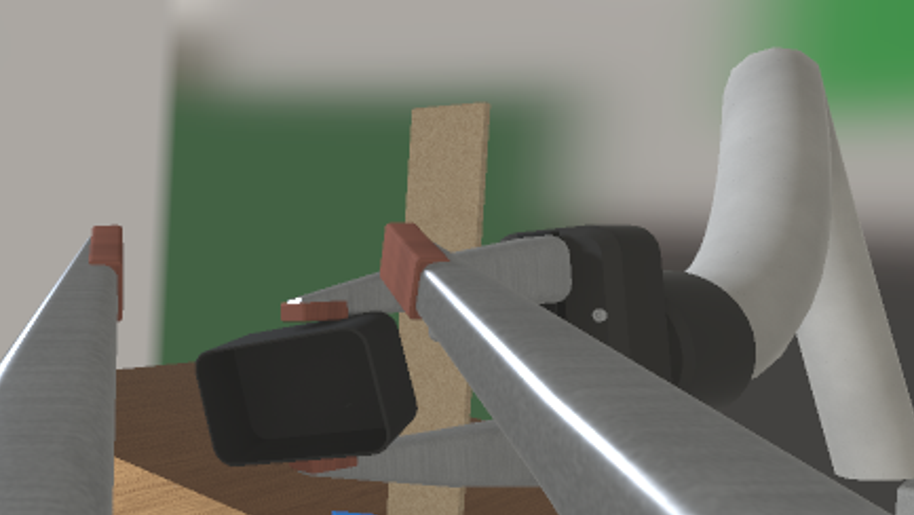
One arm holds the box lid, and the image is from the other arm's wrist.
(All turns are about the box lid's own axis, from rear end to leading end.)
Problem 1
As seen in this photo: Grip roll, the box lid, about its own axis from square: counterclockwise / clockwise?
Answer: counterclockwise
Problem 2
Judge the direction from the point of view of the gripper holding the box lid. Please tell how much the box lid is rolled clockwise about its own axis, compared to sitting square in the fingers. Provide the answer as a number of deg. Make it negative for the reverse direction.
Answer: +8.8
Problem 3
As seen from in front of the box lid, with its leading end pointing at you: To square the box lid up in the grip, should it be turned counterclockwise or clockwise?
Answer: clockwise
